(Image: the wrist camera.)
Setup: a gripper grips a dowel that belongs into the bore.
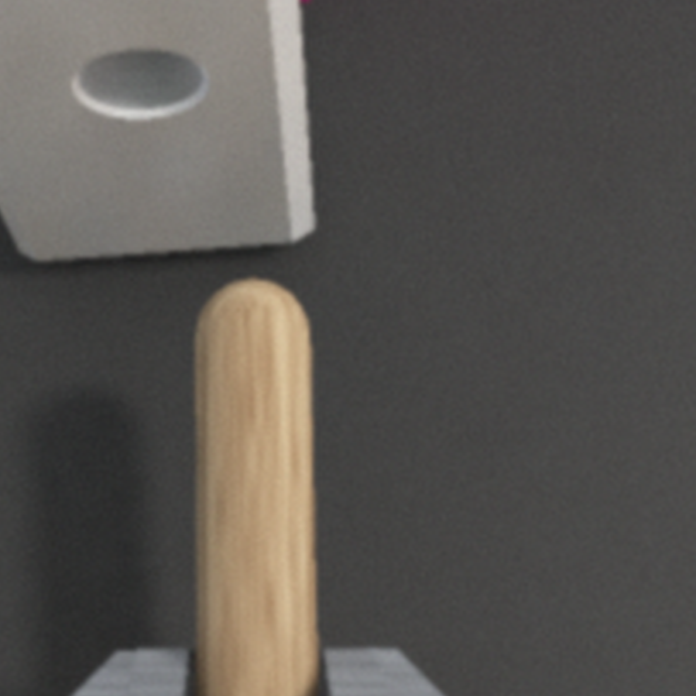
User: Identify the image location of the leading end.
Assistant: (251, 282)
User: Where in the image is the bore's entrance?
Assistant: (141, 85)
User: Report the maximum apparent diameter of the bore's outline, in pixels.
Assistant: 126
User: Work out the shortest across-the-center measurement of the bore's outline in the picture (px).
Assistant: 62
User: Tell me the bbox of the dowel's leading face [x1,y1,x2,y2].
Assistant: [226, 276, 277, 289]
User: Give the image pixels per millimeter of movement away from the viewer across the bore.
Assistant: 7.4
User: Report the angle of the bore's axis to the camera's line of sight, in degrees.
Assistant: 60
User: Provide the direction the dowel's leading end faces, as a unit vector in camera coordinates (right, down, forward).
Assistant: [0.00, -0.95, 0.31]
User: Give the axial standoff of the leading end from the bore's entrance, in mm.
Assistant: 11.4
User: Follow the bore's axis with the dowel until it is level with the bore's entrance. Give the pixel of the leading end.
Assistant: (243, 137)
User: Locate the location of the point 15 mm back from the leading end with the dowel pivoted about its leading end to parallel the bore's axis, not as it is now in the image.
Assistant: (264, 496)
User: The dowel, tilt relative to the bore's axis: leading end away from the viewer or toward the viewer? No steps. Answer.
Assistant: toward
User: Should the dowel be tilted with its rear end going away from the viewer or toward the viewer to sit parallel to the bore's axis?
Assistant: toward
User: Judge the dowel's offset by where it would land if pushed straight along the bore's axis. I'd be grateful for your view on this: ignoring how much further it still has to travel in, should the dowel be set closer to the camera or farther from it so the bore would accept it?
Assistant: closer
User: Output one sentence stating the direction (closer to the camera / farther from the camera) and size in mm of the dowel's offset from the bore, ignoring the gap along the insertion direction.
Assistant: The dowel is 8.2 mm farther from the camera.
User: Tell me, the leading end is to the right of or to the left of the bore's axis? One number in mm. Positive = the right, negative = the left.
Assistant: 7.0
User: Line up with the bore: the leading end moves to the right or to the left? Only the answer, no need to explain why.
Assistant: left
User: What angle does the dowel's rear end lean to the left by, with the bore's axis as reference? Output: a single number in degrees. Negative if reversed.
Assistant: 2
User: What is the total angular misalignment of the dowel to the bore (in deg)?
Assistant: 8
